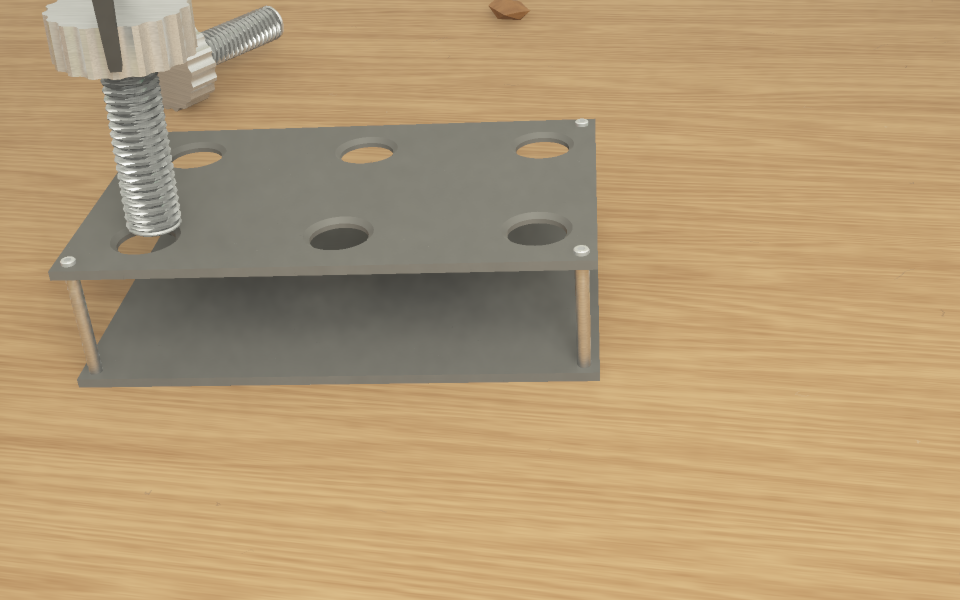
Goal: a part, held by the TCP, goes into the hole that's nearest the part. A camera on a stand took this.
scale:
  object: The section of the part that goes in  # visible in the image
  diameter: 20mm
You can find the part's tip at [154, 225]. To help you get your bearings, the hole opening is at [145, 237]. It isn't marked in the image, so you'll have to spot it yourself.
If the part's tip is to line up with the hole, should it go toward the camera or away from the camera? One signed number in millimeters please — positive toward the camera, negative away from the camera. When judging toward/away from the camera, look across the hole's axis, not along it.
+3
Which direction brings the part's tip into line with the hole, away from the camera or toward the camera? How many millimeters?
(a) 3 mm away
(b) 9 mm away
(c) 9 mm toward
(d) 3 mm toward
d
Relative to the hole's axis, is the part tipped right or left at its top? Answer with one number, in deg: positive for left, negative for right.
-2
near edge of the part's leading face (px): [157, 236]
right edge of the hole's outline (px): [175, 231]
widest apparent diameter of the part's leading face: 51 px
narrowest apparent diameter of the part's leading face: 22 px
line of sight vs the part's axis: 64°
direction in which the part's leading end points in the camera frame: [0.02, 0.86, 0.51]
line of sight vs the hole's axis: 64°
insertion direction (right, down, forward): [0.06, 0.86, 0.51]
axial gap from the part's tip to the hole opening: 2 mm
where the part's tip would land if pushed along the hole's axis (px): [156, 231]
